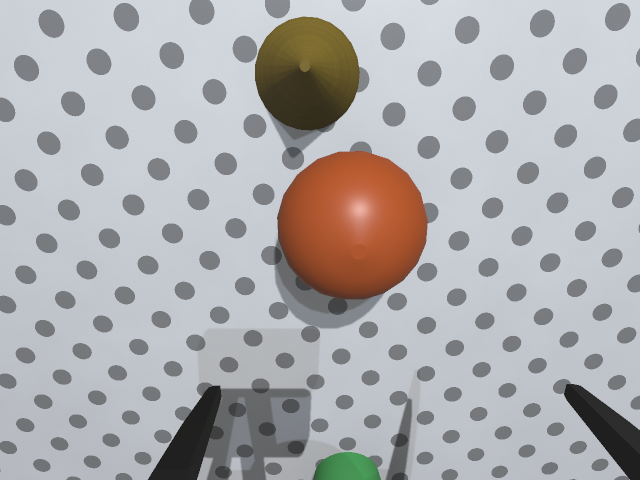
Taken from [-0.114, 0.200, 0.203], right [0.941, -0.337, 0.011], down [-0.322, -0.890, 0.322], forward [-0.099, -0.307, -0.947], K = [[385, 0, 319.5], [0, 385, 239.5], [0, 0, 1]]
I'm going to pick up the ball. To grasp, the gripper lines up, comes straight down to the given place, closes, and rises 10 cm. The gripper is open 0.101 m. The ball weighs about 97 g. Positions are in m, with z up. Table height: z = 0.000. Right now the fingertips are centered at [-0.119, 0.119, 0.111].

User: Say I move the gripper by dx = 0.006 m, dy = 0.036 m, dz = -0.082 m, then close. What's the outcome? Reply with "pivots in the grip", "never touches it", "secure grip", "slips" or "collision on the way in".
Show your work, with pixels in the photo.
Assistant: Open fingertips: [240, 204] and [458, 204]
Their height above the table: 0.030 m
Way in: clear.
The fingers overlap it by 0.037 m from their tips.
Width at the pads: 0.066 m
Once gripped, the pads press on it about 20° from head-on.
Weight: about 97 g
Center of mass: [351, 225], 0.009 m horizontally from the middle of where it's gripped
The pads can hold that.
Answer: secure grip

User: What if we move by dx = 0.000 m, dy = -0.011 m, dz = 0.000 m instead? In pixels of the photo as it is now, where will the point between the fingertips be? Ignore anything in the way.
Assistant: [404, 419]

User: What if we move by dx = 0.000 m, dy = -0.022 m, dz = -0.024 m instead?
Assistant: [398, 391]
